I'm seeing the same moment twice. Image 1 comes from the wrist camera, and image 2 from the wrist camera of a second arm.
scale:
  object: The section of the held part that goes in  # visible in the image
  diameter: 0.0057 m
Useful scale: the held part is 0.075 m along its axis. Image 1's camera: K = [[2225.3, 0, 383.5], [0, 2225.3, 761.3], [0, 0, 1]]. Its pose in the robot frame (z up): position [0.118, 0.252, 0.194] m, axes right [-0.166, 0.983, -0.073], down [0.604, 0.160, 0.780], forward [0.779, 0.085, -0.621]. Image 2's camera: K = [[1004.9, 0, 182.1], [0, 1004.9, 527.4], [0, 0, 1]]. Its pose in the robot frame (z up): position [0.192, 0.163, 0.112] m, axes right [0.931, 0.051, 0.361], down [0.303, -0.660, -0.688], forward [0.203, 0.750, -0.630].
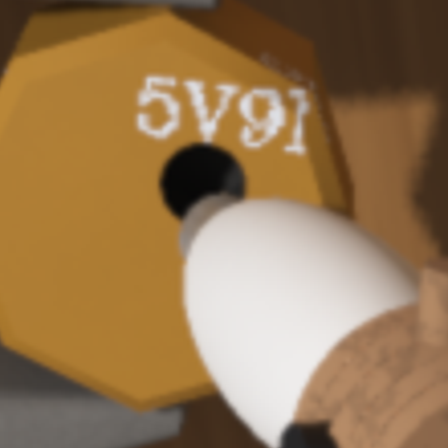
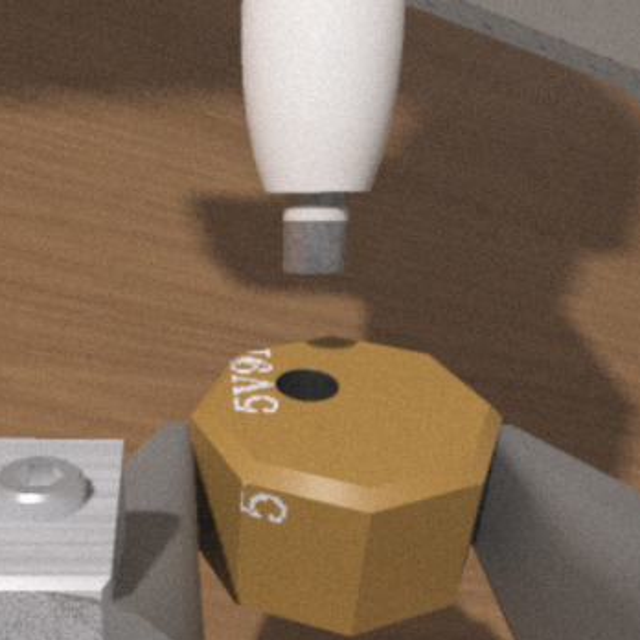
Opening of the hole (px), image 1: (203, 185)
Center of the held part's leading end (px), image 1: (218, 234)
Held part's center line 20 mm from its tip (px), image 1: (326, 342)
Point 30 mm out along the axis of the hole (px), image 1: (183, 337)
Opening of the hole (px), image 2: (307, 384)
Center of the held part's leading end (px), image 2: (314, 271)
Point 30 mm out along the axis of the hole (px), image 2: (341, 51)
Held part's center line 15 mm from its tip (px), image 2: (319, 92)
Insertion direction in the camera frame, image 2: [-0.01, 0.78, 0.63]
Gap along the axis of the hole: 11 mm
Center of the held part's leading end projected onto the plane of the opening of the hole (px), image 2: (303, 376)
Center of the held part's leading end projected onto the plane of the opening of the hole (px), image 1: (224, 185)
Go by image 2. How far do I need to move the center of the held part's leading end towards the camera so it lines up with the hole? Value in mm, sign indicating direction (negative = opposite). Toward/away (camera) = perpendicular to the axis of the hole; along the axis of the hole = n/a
1
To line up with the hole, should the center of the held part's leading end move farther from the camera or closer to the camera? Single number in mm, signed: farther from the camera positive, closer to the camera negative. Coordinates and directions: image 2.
-1
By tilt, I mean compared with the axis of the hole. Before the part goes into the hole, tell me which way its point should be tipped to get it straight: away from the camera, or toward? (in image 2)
Away
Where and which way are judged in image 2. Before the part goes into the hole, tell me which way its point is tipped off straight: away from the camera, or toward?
Toward
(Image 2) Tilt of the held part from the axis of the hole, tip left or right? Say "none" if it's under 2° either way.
Right
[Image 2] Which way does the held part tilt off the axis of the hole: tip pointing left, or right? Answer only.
Right
